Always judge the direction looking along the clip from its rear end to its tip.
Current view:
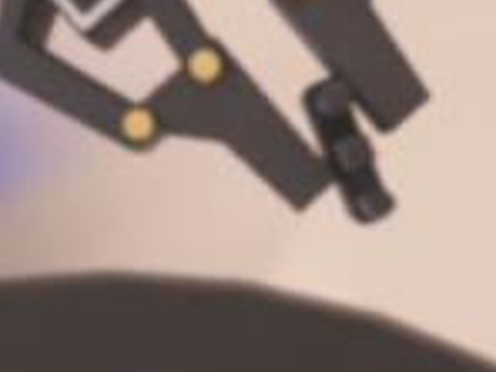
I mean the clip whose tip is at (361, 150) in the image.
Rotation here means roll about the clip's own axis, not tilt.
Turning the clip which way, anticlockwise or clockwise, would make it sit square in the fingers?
Clockwise
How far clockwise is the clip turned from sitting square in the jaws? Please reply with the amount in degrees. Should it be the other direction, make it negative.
-18
